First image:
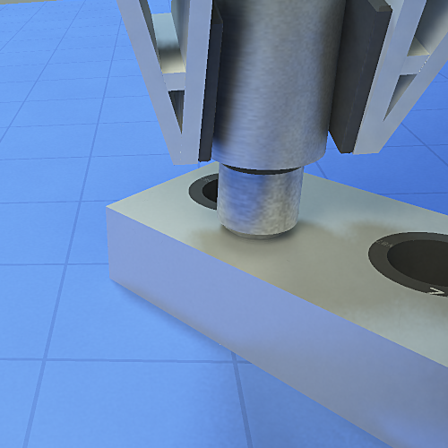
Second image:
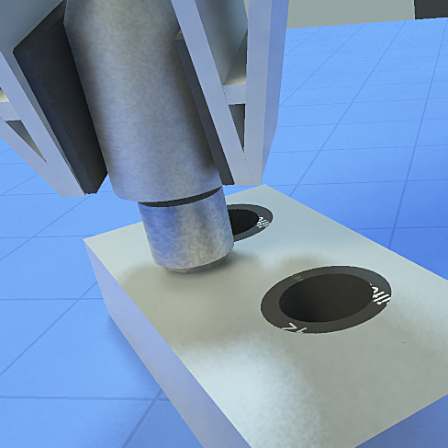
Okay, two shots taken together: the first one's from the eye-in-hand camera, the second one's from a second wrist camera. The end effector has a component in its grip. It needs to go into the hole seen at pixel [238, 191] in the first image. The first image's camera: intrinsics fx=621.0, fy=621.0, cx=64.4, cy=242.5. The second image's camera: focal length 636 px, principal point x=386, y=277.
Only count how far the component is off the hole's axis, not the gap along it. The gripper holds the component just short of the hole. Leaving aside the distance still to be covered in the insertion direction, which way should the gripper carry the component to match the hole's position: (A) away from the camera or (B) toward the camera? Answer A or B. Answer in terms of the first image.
A

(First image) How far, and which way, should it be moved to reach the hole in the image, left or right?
3 mm left

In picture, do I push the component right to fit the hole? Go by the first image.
No
